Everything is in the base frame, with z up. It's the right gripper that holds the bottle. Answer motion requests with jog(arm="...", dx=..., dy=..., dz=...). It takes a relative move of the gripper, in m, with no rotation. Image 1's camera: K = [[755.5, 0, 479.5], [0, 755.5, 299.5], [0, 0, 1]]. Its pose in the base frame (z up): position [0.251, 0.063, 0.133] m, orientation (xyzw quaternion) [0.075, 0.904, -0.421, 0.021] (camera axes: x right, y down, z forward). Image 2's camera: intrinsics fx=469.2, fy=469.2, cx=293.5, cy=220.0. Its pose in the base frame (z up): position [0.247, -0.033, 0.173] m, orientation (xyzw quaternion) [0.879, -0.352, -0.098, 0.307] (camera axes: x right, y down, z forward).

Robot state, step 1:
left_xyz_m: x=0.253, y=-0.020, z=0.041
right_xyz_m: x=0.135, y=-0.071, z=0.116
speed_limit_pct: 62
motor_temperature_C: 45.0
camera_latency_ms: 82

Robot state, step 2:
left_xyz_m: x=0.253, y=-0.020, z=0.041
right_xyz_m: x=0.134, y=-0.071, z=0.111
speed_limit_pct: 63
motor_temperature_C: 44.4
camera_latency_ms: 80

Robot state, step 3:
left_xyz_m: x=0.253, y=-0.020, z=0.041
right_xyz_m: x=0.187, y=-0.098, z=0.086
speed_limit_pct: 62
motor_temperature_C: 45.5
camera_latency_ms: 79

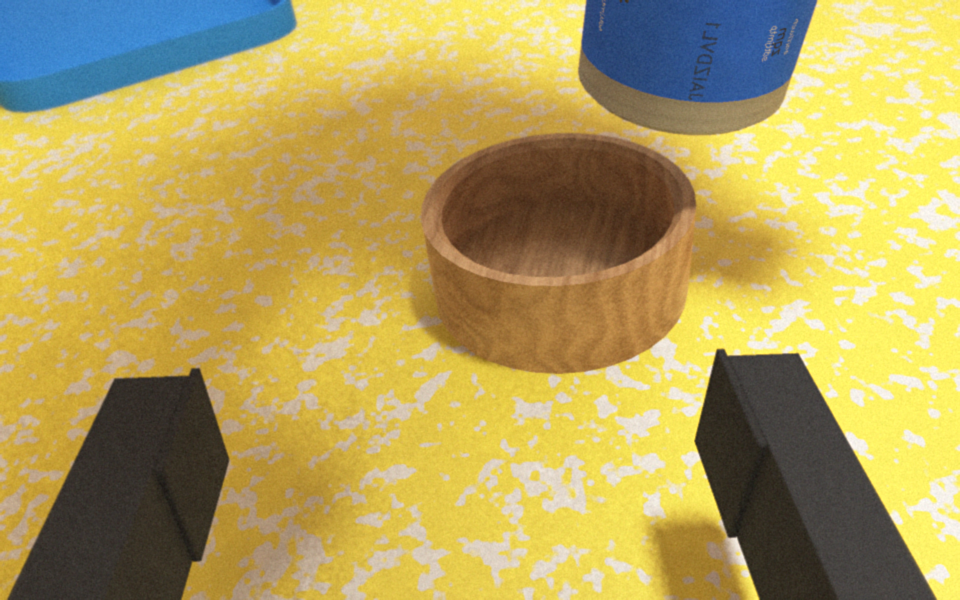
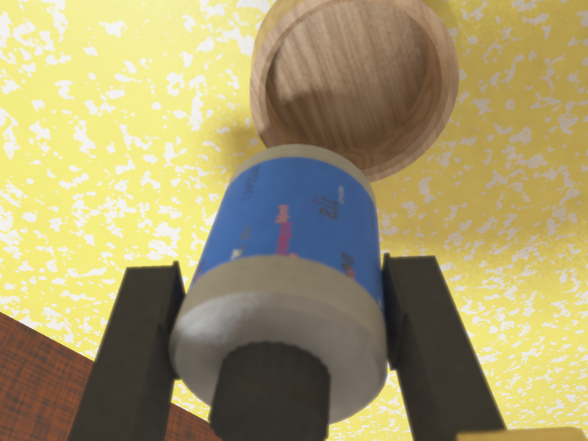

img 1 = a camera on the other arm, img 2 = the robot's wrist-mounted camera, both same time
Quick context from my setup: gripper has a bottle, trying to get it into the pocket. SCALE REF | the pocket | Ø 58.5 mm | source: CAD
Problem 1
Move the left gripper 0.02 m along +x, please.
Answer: jog(arm="left", dx=0.020, dy=0.000, dz=0.000)
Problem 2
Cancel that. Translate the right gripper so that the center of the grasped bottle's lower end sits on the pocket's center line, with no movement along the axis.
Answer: jog(arm="right", dx=0.032, dy=0.008, dz=0.000)
